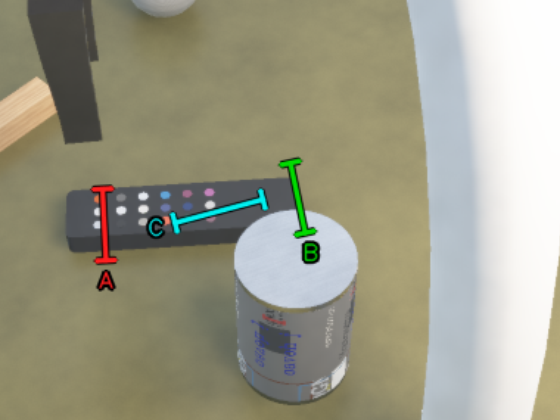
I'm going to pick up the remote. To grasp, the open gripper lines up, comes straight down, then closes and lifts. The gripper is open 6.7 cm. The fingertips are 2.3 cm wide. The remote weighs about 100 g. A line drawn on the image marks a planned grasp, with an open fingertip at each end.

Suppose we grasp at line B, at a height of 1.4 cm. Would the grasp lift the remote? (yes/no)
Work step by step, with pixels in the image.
Open fingertips: (290, 162) and (305, 232)
Way in: clear.
The fingers overlap it by 0.4 cm from their tips.
Width at the pads: 4.3 cm
Once gripped, the pads press on it head-on.
Weight: about 100 g
Center of mass: (182, 214), 7.9 cm horizontally from the middle of where it's gripped
The pads can hold that.
Answer: yes
